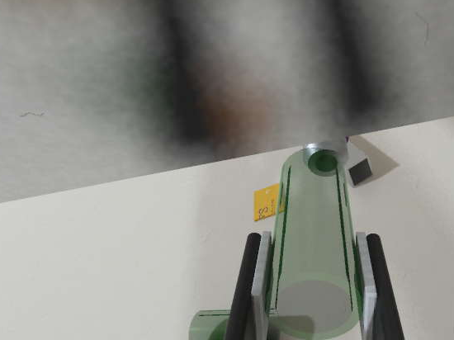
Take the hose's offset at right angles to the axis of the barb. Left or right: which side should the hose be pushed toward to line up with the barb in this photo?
right
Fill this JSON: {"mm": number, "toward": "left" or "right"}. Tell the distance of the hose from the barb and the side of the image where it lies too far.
{"mm": 4, "toward": "left"}
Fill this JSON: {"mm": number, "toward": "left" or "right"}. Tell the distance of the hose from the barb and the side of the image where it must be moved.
{"mm": 4, "toward": "right"}
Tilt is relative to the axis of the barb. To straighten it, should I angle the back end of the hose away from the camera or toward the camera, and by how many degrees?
Away from the camera, 8.6 degrees
